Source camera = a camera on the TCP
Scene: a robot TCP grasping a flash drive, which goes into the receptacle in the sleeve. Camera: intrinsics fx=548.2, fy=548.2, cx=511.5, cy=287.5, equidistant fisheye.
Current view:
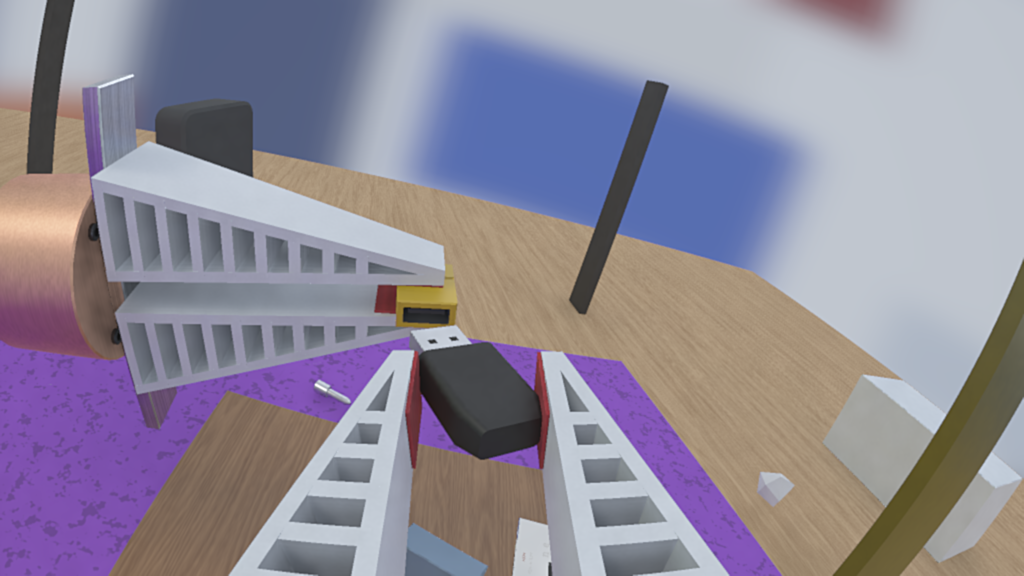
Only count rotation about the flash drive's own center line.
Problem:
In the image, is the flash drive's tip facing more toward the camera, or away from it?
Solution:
away

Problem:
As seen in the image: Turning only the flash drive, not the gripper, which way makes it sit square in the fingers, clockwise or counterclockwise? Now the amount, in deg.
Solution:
counterclockwise, 9 deg

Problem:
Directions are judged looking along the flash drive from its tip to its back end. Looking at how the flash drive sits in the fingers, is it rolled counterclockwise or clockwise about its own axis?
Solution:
counterclockwise
